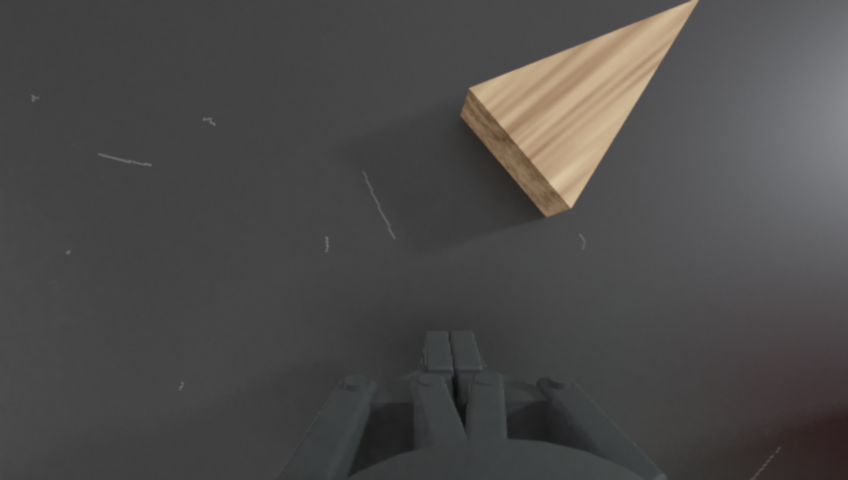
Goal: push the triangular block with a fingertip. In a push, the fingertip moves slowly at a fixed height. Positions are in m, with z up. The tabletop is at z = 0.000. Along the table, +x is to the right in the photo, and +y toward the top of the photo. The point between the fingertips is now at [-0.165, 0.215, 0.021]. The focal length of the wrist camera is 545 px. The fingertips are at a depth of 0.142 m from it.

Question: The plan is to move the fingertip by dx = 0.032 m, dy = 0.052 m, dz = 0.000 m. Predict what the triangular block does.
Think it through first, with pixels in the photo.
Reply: The push goes from [448, 366] to [569, 167].
In the photo, it goes mostly up.
The center of mass is at [566, 111]. Projected to the push's height, it's at [575, 102].
The push's line passes right of the center of mass.
Pushing up, right of the center of mass, turns it counterclockwise.
Answer: It slides, and turns counterclockwise by about 15° (seen from above).

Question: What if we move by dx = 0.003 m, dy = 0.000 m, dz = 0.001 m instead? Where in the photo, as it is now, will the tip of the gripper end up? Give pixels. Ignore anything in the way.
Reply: [460, 366]

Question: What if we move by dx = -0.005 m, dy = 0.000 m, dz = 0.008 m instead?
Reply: [430, 372]

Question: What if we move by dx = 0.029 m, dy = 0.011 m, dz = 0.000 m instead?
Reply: [558, 325]

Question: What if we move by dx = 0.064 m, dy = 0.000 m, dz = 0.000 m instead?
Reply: [692, 365]
